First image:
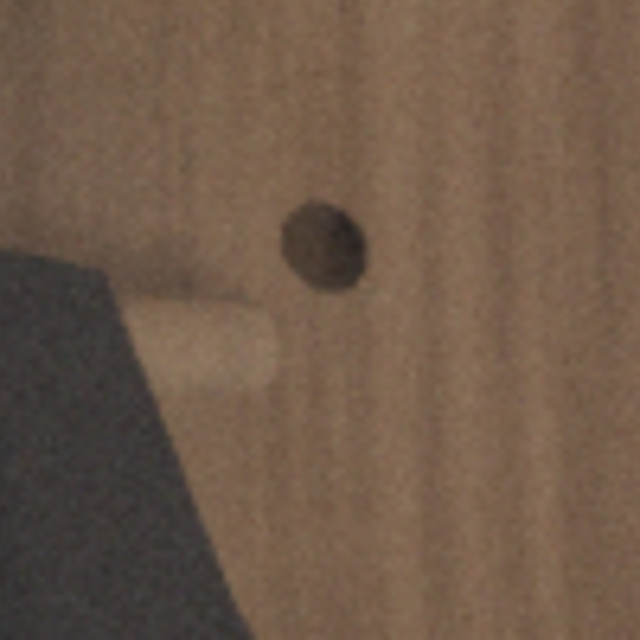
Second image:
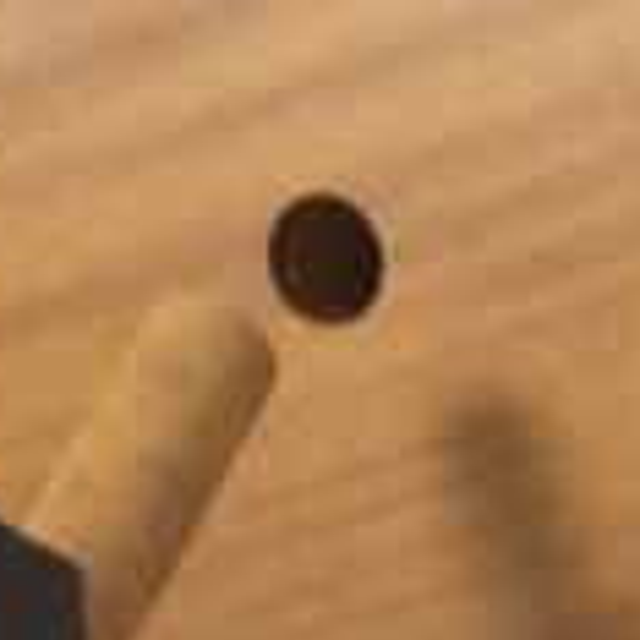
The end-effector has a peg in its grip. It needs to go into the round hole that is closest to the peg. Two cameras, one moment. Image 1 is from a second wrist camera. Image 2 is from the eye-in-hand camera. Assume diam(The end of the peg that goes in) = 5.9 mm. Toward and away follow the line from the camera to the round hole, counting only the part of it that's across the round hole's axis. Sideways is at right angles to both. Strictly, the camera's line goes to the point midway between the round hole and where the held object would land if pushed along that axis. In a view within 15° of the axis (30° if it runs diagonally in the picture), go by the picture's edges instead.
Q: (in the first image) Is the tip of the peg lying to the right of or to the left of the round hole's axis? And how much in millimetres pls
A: left, 1.8 mm

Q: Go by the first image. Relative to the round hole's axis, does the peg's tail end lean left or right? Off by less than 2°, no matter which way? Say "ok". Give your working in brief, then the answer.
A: Leading end at [250, 342]
10 mm back along its center line: [147, 346]
If it were straight, that would be at [223, 400]
The difference has a component of 93.0 px left
At about 17.71 px/mm, that's 93.0 / 17.71 = 5.3 mm
Its tail end leans asin(5.3 / 10) = 32° that way, so its leading end points right
Answer: left

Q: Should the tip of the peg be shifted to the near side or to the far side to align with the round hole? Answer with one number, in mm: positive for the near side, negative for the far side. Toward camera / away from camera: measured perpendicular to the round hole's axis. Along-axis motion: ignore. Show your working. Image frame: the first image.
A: The first image: leading end at [250, 342], round hole at [324, 247]
The second image: leading end at [219, 338], round hole at [325, 260]
Let g be the gap along the axis, d the offset away from the first image's camera, and s the offset to the right in the first image
s ≈ -1.8 mm
In the first image it looks 7.5 mm out along the axis: 0.33 g + 0.94 d + 0.01 s = 7.5
In the second image it looks 5.1 mm out along the axis: 0.44 g - 0.87 d - 0.22 s = 5.1
Solving: g = 15.6 mm, d = 2.5 mm
Answer: 2.5
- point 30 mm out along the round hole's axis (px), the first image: [256, 409]
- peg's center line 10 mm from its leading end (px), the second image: [131, 492]
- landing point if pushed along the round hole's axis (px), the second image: [373, 307]
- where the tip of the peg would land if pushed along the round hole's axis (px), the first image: [285, 263]

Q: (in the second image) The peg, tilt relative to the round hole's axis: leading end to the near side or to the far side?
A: near side

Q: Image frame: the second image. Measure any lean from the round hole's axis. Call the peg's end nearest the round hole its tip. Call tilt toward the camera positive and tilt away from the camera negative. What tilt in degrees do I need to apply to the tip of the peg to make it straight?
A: -7°
